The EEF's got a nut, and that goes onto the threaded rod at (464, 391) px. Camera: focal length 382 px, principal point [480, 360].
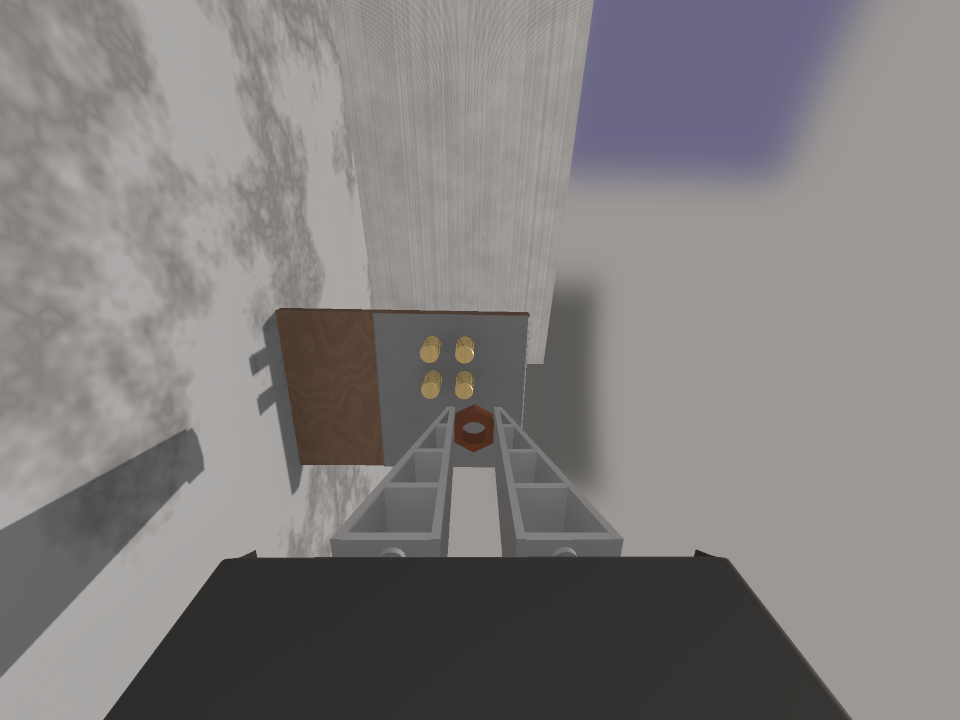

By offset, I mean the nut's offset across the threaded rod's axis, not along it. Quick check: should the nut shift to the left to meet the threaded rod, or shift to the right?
It should shift to the left.
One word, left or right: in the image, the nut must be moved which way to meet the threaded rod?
left
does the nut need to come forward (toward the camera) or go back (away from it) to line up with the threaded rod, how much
back, 4.0 mm
